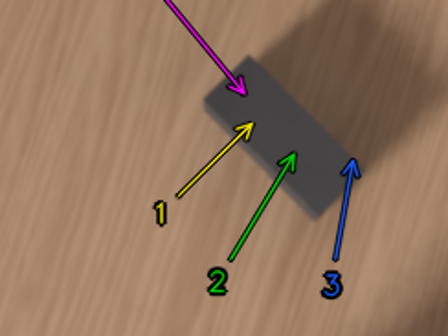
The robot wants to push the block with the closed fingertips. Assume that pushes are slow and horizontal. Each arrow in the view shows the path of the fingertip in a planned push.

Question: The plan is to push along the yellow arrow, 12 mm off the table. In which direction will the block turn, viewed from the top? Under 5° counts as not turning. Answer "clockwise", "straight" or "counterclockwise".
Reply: clockwise
